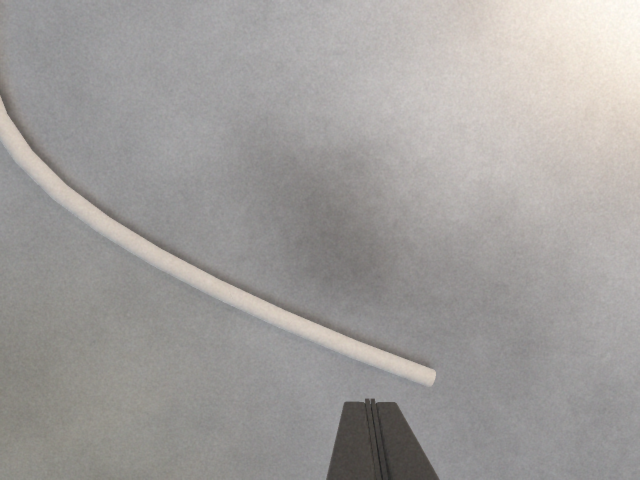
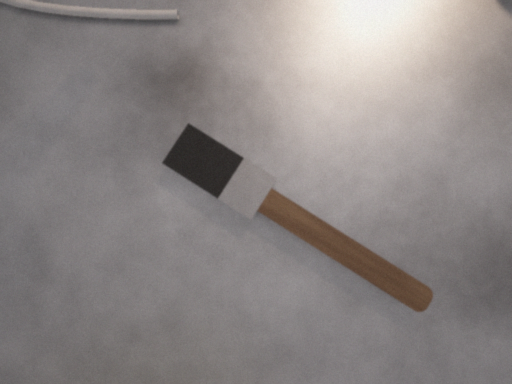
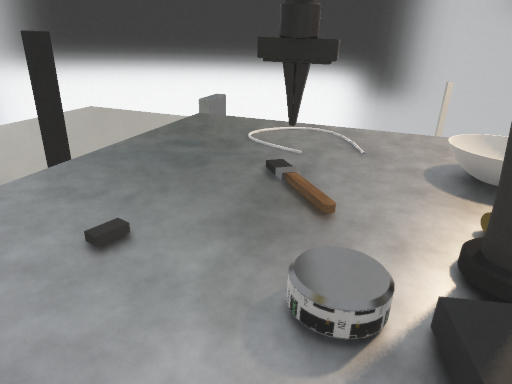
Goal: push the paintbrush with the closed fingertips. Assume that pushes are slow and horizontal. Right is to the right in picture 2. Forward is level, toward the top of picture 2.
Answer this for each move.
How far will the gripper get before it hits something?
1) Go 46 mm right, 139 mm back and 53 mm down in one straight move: About 118 mm
